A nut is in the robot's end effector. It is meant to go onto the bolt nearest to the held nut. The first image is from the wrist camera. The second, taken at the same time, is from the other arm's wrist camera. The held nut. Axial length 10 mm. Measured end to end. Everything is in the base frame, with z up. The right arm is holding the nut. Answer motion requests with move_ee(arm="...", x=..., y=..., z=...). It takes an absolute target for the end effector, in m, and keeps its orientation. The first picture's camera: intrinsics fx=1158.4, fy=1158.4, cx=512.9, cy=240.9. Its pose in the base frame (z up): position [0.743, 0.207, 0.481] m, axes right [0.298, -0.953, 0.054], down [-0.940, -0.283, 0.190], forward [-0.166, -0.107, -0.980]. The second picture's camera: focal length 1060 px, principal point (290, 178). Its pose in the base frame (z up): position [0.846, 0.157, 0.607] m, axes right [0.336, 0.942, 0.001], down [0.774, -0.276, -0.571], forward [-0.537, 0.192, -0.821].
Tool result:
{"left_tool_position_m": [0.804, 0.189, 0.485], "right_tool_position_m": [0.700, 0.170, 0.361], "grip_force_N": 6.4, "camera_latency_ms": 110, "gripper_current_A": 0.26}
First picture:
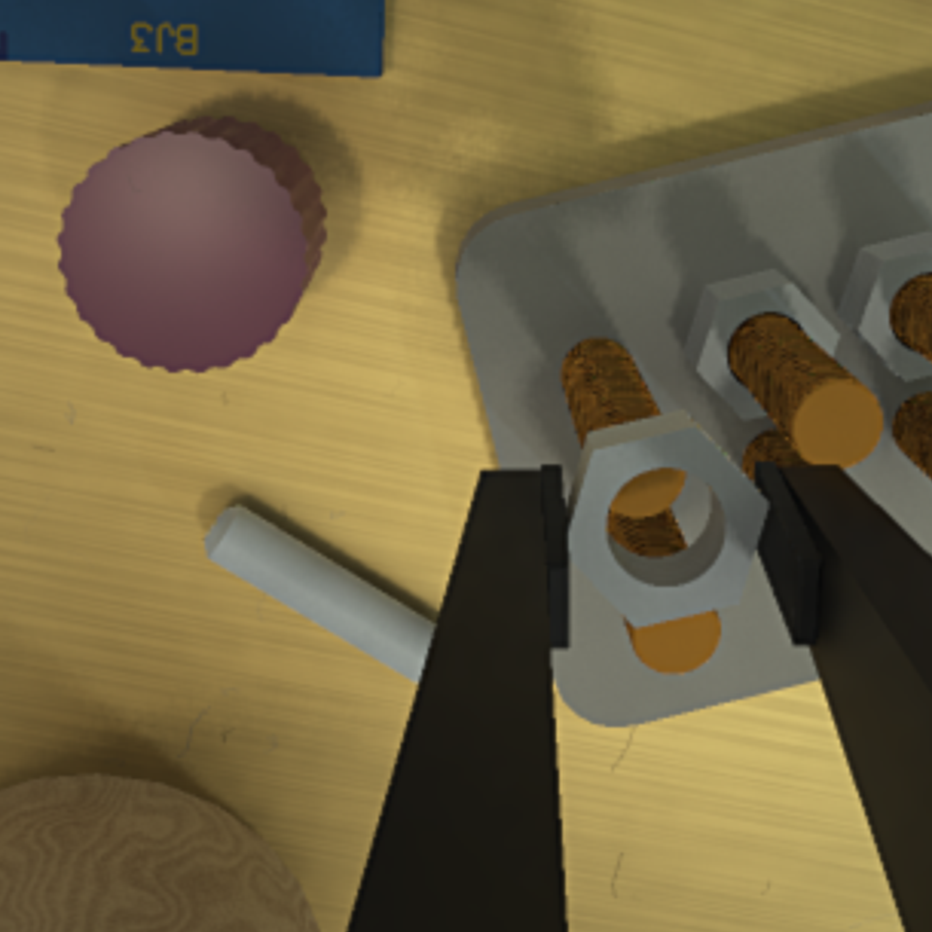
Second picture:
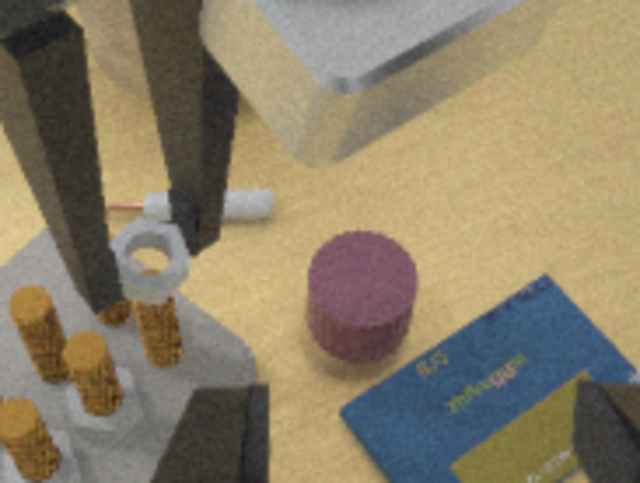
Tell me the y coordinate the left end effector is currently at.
0.189 m
